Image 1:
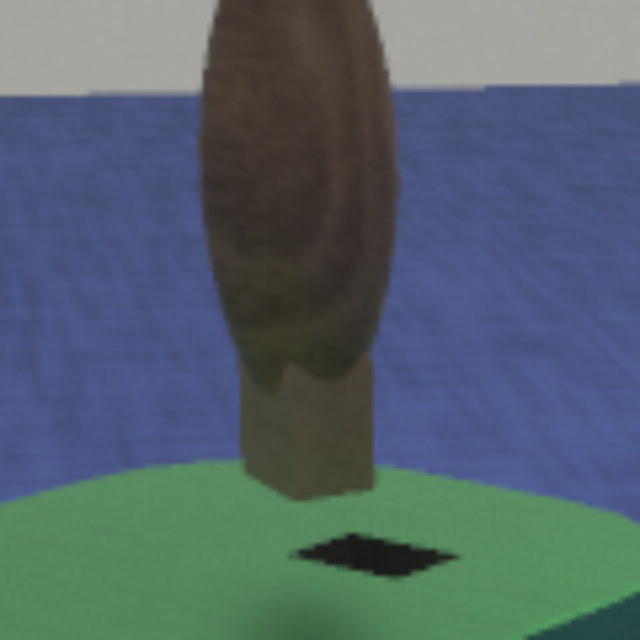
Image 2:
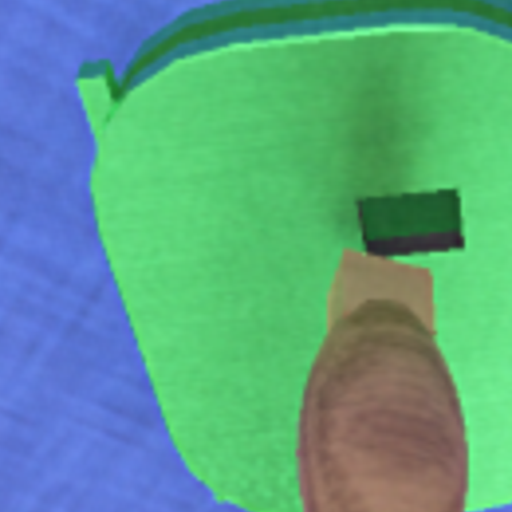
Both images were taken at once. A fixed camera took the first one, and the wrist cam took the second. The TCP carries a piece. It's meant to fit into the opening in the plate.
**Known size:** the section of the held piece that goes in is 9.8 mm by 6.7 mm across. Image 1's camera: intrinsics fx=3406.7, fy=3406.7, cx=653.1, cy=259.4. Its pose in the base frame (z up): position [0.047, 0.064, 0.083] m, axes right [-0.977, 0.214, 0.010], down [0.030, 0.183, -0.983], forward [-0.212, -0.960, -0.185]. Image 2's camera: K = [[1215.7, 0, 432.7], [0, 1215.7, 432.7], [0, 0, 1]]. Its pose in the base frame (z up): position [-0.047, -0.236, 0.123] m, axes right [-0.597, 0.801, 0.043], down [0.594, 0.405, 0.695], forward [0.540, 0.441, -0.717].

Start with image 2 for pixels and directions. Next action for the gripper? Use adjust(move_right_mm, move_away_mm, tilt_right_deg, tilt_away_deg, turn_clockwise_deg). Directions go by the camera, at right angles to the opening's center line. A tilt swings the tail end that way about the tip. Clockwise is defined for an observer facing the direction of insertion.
adjust(3.8, -3.3, 0, -2, -25)
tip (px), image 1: (308, 482)
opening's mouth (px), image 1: (373, 555)
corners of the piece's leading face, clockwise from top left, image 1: (245, 474), (321, 462), (371, 490), (294, 502)
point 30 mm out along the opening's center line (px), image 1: (371, 169)
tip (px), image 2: (378, 281)
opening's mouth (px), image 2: (411, 224)
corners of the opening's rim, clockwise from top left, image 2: (356, 198), (458, 187), (464, 249), (366, 259)
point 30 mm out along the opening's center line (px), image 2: (421, 410)
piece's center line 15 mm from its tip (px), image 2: (381, 376)
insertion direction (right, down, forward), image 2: [-0.04, -0.70, 0.72]
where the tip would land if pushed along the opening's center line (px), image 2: (378, 250)
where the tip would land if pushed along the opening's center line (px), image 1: (308, 555)

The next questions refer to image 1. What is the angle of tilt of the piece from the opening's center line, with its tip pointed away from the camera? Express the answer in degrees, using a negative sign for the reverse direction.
+1

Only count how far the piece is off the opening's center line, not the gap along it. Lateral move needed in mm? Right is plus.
5 mm
